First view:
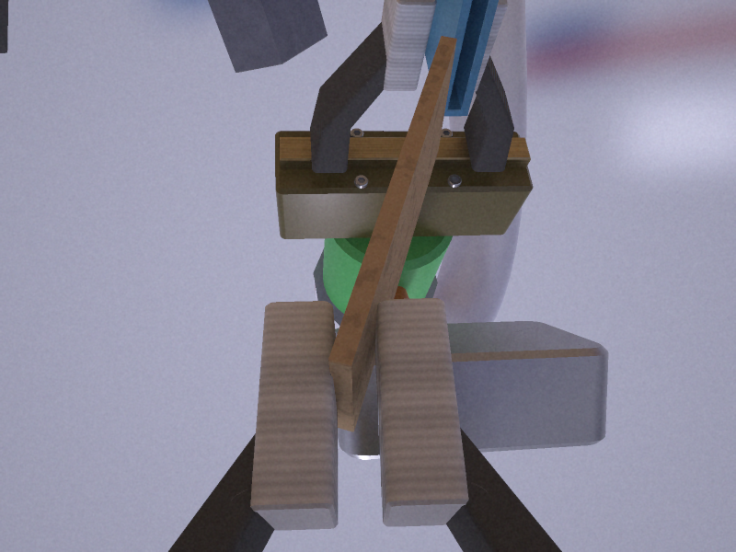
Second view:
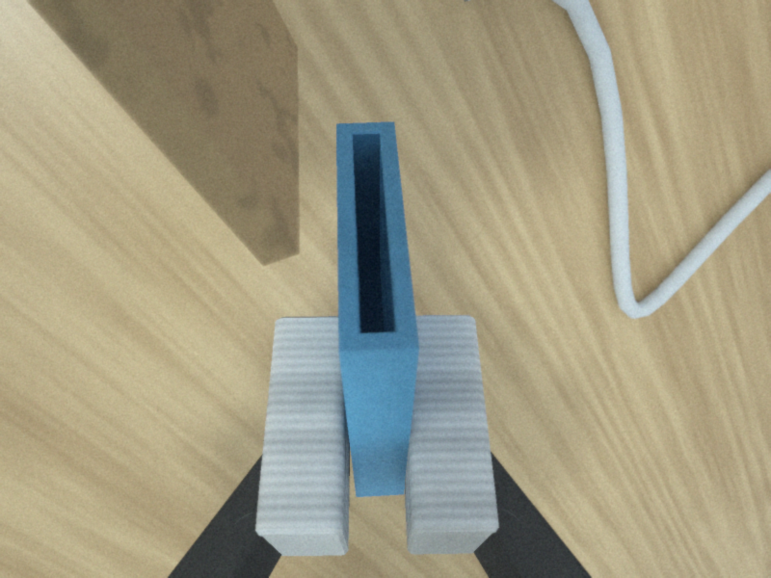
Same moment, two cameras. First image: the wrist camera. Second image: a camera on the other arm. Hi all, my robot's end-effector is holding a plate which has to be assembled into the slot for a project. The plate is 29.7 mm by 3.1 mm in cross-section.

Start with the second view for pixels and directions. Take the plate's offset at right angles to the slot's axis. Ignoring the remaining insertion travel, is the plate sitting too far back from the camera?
No.

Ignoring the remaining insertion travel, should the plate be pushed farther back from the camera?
Yes.

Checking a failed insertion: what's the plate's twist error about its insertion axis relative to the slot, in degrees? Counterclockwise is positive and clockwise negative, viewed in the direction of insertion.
2°

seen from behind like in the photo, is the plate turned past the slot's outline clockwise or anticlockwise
anticlockwise

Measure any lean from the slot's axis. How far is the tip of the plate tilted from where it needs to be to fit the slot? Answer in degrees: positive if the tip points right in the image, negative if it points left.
+21°

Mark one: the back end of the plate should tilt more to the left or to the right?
right

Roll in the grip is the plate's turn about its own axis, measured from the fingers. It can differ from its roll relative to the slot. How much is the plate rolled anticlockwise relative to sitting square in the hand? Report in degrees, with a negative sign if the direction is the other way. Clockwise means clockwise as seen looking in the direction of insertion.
0
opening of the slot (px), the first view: (466, 58)
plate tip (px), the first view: (439, 98)
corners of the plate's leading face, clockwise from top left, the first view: (441, 35), (457, 37), (438, 150), (425, 147)
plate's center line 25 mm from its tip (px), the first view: (412, 182)
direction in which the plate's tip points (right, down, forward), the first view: [0.28, -0.82, 0.50]
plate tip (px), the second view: (284, 140)
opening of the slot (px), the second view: (371, 217)
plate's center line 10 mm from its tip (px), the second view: (222, 45)
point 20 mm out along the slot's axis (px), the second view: (367, 47)
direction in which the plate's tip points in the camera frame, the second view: [0.36, 0.54, 0.76]
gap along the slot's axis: 11.9 mm
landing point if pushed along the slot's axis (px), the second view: (299, 228)
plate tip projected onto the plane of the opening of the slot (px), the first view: (431, 63)

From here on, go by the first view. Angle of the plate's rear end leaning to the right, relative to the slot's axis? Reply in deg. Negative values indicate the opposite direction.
-19
